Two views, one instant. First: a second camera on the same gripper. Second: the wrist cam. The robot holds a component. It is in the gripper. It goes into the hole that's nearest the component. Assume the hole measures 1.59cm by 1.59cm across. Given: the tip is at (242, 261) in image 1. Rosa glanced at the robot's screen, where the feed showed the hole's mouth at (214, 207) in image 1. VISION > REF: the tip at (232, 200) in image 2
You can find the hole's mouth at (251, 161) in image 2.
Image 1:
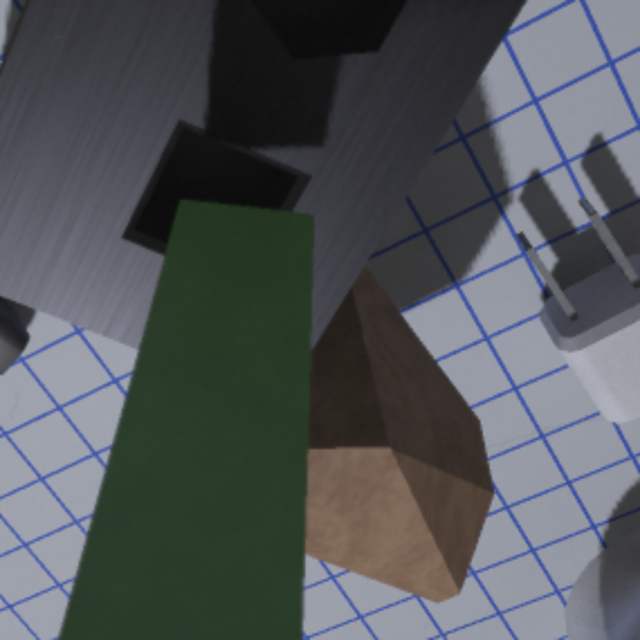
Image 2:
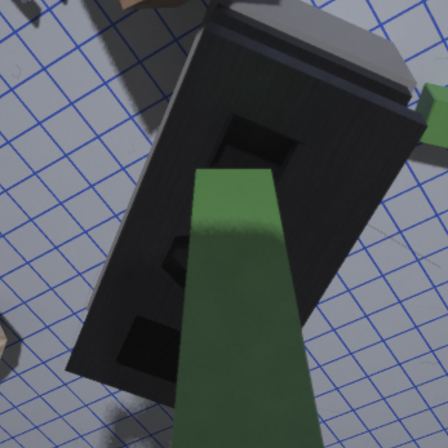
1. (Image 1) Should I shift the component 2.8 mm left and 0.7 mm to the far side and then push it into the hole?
Not yet. Tilt the component's back end 7° right and 2° to the near side, pivoting on its tip. Turn it 22° clockwise, as seen from its back end. Then make that move, and slide it straight in.
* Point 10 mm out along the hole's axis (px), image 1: (216, 246)
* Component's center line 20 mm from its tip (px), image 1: (225, 376)
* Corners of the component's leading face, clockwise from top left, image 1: (185, 201), (309, 215), (297, 318), (179, 303)
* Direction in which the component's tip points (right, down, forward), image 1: [0.16, -0.43, 0.89]
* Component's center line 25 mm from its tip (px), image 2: (236, 279)
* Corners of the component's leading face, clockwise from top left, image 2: (198, 170), (268, 170), (265, 230), (198, 230)
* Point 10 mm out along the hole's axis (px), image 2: (248, 184)
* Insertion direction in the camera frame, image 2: [0.05, -0.39, 0.92]
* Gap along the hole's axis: 14.9 mm
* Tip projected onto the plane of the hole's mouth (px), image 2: (239, 164)
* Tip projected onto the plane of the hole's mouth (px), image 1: (237, 201)
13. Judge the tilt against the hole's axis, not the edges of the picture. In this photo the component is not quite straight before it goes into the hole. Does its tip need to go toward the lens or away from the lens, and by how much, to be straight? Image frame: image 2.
Toward the lens, 4°
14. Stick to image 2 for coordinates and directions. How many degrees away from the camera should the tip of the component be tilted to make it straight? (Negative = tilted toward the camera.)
-4°
